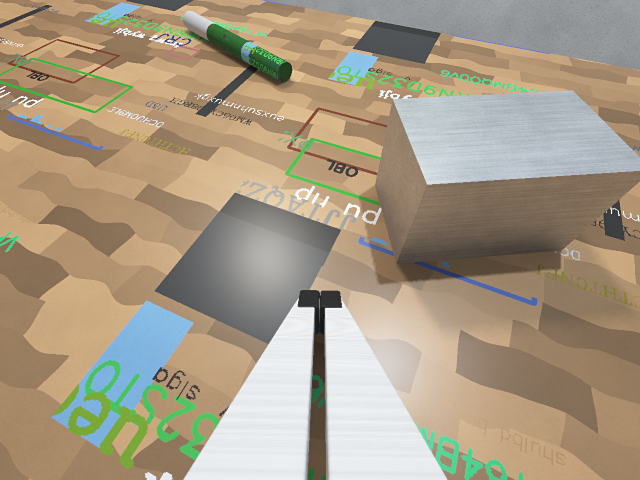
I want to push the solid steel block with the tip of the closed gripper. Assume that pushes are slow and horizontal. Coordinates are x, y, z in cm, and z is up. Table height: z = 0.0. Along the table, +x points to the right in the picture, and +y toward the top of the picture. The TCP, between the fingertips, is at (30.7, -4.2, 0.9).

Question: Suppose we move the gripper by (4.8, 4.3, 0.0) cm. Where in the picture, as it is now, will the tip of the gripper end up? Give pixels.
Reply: (410, 228)

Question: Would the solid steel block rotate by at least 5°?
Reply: No
